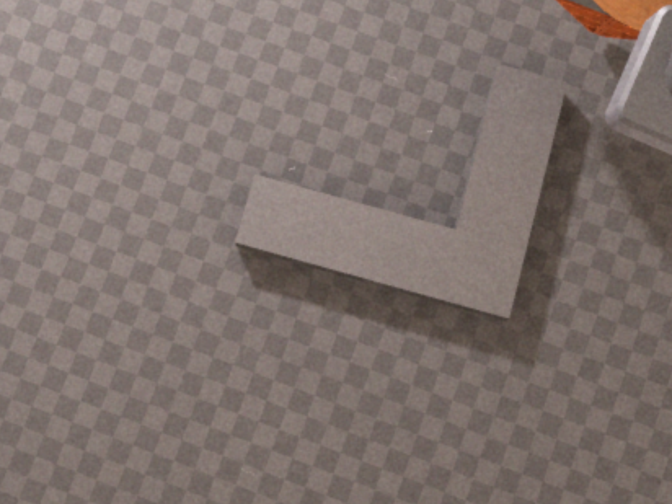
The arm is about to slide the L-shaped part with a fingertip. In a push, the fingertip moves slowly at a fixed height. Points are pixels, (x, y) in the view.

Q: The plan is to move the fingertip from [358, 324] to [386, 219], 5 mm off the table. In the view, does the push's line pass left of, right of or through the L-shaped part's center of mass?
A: Left of it

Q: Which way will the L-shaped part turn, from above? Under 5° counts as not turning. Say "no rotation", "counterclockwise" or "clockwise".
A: clockwise
